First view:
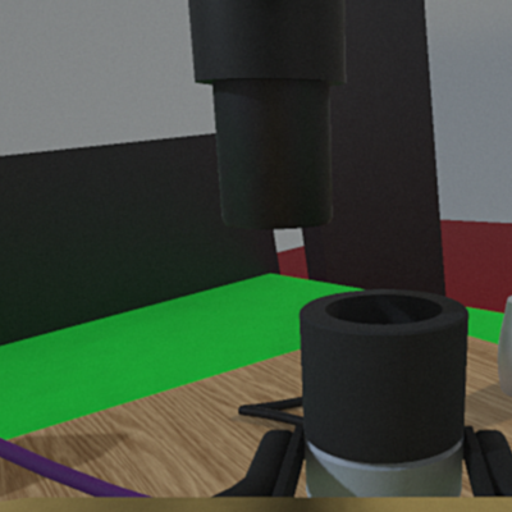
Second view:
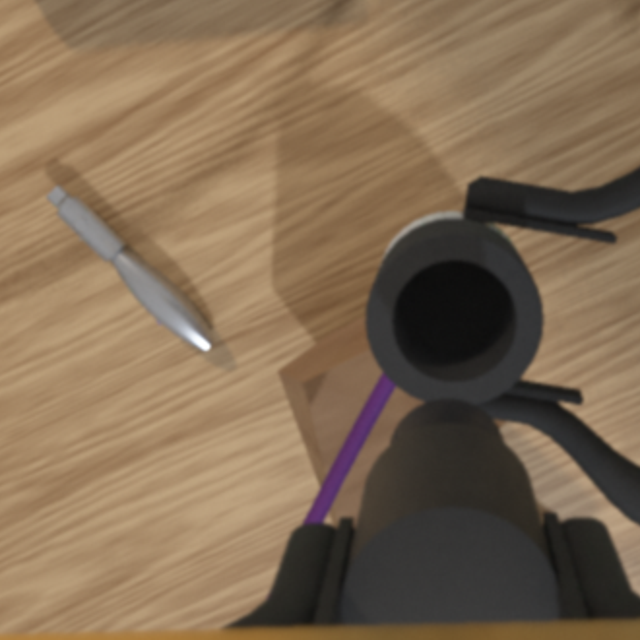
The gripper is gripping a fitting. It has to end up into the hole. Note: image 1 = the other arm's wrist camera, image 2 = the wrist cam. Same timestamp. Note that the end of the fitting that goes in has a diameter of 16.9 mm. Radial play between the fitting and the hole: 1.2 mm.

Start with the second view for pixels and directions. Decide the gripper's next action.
Move the fitting 1.2 mm right and 16.4 mm toward the top of the picture. Then guide it straight in.
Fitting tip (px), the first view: (278, 222)
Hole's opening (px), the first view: (384, 308)
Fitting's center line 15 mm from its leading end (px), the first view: (273, 119)
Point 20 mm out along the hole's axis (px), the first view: (384, 182)
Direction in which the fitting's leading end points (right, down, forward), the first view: [0.00, 0.95, 0.31]
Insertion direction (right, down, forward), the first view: [0.00, 0.95, 0.31]
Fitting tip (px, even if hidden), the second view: (447, 452)
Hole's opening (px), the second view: (454, 322)
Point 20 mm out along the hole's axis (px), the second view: (456, 352)
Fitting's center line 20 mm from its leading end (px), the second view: (448, 505)
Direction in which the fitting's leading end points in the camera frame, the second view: [-0.01, -0.25, 0.97]
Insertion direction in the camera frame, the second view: [-0.01, -0.25, 0.97]
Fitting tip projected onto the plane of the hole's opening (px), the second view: (446, 423)
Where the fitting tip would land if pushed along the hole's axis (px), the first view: (282, 310)
